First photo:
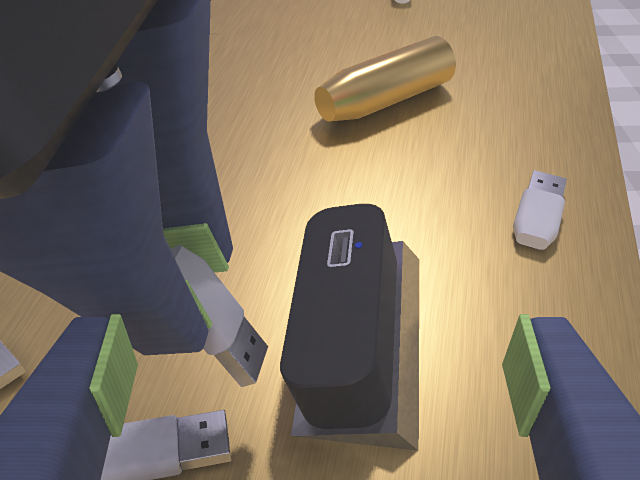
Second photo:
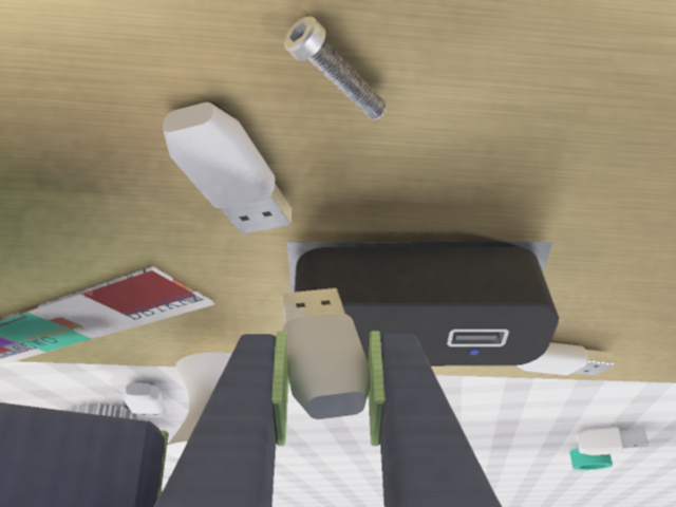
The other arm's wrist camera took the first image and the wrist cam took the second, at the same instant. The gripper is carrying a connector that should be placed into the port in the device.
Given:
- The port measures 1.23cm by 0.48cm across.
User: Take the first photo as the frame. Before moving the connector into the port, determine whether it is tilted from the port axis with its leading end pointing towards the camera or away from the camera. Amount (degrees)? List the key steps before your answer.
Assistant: Leading end at [255, 366]
20 mm back along its center line: [207, 308]
If it were straight, that would be at [225, 314]
The difference has a component of 16.4 px away from the camera
At about 3.14 px/mm, that's 16.4 / 3.14 = 5.2 mm
Its rear end leans asin(5.2 / 20) = 15° that way, so its leading end points towards the camera
Final answer: 15° towards

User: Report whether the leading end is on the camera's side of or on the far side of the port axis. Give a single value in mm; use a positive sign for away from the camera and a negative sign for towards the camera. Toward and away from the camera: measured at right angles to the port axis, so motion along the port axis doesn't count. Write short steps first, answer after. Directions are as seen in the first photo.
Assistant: The first photo: leading end at [255, 366], port at [340, 247]
The second photo: leading end at [310, 299], port at [477, 337]
Let g be the gap along the axis, d the offset away from the first photo's camera, and s the offset to the right in the first photo
s ≈ -32.4 mm
In the first photo it looks -20.2 mm out along the axis: 0.74 g + 0.67 d + 0.08 s = -20.2
In the second photo it looks -33.1 mm across the axis (right is positive): 0.99 d + 0.14 s = -33.1
Solving: g = 2.3 mm, d = -28.9 mm
Final answer: -28.9

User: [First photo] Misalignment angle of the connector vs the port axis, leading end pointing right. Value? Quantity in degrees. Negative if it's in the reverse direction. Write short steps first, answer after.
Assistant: Leading end at [255, 366]
20 mm back along its center line: [207, 308]
If it were straight, that would be at [225, 314]
The difference has a component of 16.7 px left
At about 4.56 px/mm, that's 16.7 / 4.56 = 3.7 mm
Its rear end leans asin(3.7 / 20) = 11° that way, so its leading end points right
Final answer: +11

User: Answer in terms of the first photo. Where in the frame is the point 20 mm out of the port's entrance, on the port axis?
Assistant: [321, 193]

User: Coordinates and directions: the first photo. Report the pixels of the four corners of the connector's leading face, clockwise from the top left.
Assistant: [254, 350], [269, 346], [256, 383], [241, 388]

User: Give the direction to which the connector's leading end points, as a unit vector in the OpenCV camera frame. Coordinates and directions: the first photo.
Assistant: [0.50, 0.74, 0.44]

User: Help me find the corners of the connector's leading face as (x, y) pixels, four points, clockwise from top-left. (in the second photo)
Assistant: [282, 293], [336, 287], [337, 305], [283, 310]

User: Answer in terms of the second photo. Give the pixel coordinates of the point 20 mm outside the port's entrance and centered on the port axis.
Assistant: [494, 410]

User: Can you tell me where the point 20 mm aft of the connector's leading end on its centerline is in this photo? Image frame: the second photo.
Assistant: [323, 353]

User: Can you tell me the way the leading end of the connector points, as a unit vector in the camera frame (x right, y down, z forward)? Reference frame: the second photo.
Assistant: [-0.16, -0.46, 0.88]

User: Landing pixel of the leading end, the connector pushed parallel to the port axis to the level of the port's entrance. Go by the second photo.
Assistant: [310, 290]

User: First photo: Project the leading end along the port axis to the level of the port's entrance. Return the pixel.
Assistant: [258, 372]
